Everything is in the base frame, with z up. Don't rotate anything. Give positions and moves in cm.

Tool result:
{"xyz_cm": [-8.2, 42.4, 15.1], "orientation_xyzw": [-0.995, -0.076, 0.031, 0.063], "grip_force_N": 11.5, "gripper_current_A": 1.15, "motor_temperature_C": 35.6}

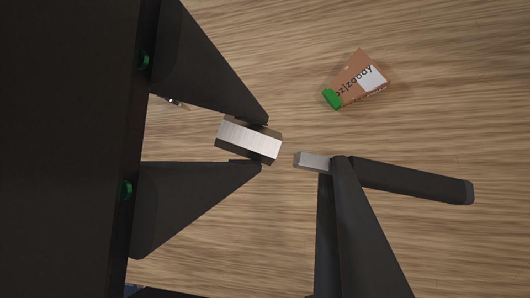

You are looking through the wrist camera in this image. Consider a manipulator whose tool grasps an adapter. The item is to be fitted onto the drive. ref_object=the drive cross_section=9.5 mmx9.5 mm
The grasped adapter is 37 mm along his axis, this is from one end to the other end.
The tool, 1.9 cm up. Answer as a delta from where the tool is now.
[0.0, 0.0, 1.9]
